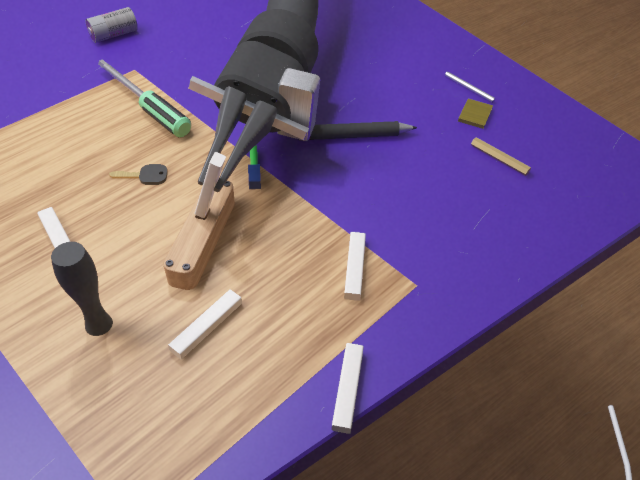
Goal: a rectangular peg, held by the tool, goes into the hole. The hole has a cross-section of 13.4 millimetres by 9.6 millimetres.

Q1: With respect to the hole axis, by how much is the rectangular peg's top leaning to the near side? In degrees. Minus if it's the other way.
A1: 8
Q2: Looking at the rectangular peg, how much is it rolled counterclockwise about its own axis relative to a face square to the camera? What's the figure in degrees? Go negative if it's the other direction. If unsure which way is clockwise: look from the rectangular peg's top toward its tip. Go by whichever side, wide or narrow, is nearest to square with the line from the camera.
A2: -7
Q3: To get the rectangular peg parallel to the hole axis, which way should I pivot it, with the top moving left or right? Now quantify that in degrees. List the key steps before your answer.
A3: Tip at [201, 210]
50 mm back along its center line: [214, 170]
If it were straight, that would be at [194, 163]
The difference has a component of 18.9 px right
At about 1.38 px/mm, that's 18.9 / 1.38 = 13.7 mm
Its top leans asin(13.7 / 50) = 16° that way, so its tip points left
Answer: Left, 16°
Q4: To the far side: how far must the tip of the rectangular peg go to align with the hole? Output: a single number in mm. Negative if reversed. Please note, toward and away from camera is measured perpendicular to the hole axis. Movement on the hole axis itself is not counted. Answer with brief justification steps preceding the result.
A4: Tip at [201, 210], hole at [202, 213]
Gap along the axis ≈ 3.4 mm
Pushed straight in, it lands at [202, 213]
Its miss has a component of 0.5 px to the near side
Scale that way ≈ 0.9 px/mm
Offset = 0.5 / 0.9 = 0.6 mm
Answer: 0.6
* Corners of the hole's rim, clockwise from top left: [200, 206], [211, 208], [205, 220], [194, 217]
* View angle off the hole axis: 44°
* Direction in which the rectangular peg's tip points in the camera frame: [-0.34, 0.56, 0.76]
